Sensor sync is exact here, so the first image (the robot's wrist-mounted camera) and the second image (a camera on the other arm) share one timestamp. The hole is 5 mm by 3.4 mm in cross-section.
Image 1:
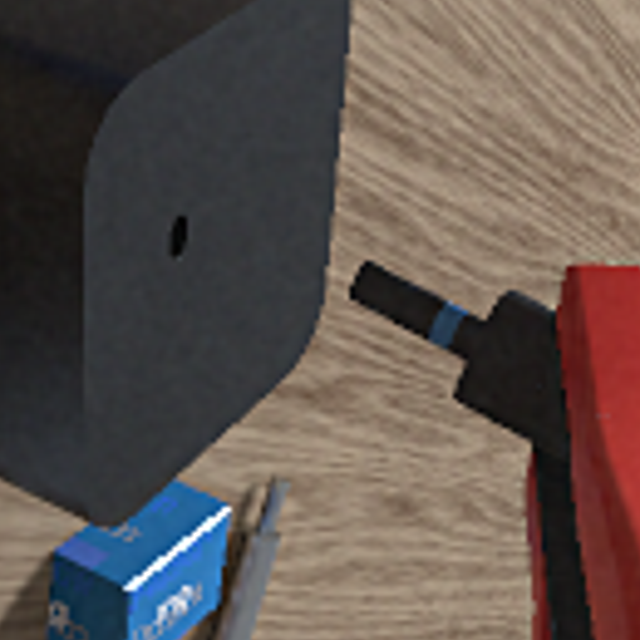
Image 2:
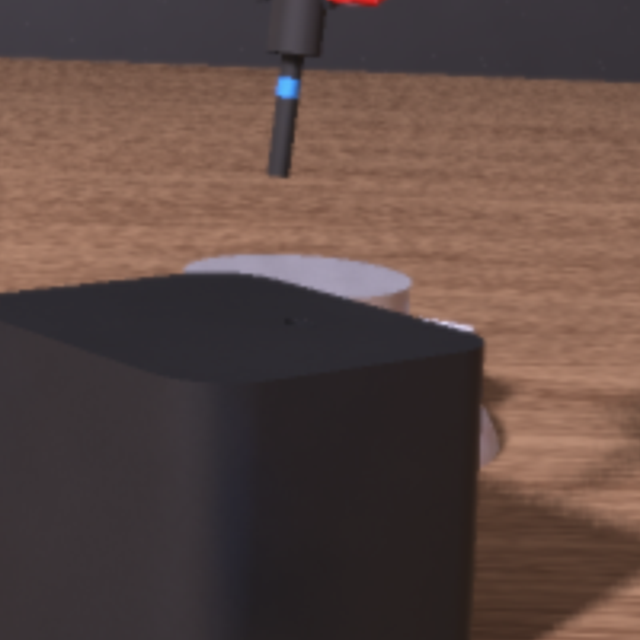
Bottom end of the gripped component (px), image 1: (359, 279)
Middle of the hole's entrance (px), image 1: (178, 237)
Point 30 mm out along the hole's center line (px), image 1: (441, 339)
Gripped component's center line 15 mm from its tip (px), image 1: (484, 345)
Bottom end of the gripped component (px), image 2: (277, 176)
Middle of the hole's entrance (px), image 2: (301, 323)
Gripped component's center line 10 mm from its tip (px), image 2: (287, 96)
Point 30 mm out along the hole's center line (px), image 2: (311, 82)
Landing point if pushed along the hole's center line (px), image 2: (271, 326)
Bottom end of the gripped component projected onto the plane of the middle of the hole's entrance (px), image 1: (203, 220)
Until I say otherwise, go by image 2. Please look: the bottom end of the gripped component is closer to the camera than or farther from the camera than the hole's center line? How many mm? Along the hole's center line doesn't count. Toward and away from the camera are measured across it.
3 mm closer
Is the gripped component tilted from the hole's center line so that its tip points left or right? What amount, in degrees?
5° left
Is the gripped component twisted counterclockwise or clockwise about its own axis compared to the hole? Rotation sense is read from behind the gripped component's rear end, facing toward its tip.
Clockwise
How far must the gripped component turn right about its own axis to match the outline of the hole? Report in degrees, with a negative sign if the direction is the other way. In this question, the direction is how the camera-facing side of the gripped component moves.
+31
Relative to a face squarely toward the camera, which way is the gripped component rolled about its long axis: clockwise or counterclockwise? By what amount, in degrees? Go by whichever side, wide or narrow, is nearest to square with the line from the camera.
Can't tell exactly from this view: somewhere between 16° clockwise and 27° counterclockwise. I'd look again from closer, or from another side.
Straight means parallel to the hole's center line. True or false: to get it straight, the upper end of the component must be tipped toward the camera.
True
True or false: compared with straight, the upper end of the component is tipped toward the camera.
False
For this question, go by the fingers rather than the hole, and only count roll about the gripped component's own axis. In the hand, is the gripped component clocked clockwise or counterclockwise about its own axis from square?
Clockwise
